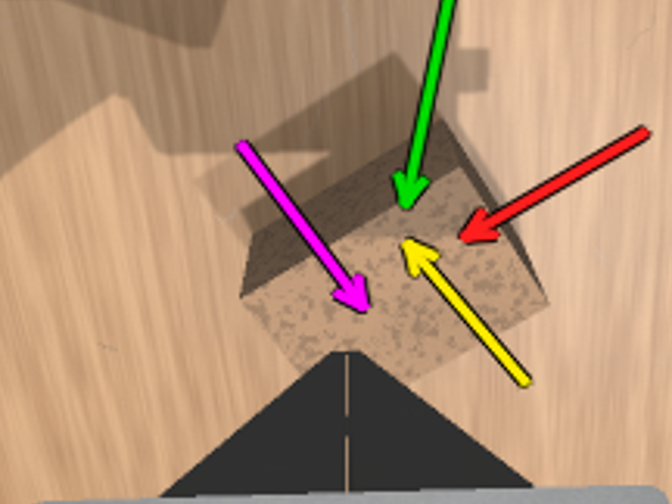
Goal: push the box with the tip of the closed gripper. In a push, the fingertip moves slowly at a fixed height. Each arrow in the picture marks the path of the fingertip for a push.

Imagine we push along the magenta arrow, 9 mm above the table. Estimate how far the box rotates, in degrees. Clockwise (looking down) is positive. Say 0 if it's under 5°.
-36
